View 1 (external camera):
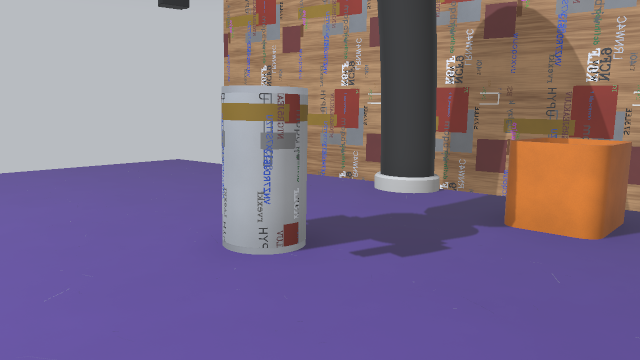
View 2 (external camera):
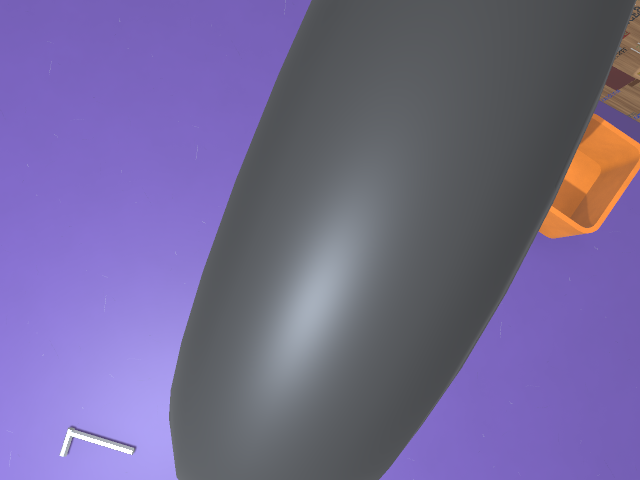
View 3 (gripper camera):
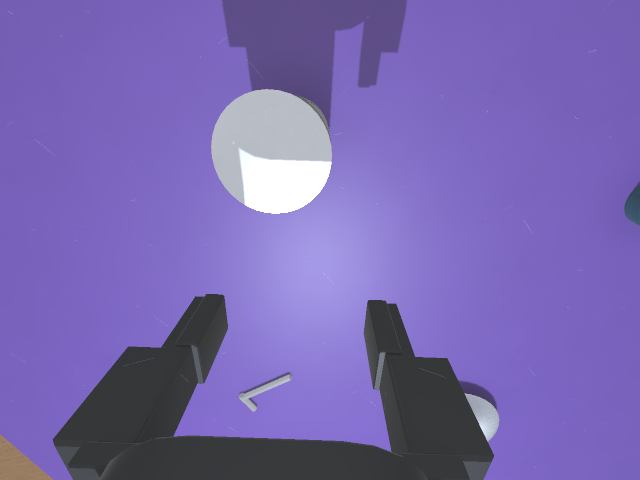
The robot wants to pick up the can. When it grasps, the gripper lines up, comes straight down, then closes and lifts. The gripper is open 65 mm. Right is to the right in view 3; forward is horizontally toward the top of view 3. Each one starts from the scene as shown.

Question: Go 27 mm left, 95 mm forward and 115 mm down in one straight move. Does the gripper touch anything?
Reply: Yes

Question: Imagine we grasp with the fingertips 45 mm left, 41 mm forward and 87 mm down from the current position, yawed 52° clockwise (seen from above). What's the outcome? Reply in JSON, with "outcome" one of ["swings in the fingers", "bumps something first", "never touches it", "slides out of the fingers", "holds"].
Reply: {"outcome": "slides out of the fingers"}

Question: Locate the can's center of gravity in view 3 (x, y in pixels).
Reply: [285, 143]

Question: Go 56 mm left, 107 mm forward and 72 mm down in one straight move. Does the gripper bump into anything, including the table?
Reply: Yes

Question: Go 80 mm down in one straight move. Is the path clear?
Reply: Yes.

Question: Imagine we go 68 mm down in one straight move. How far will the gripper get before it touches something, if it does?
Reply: All the way

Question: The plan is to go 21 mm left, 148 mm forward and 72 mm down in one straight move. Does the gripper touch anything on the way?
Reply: No
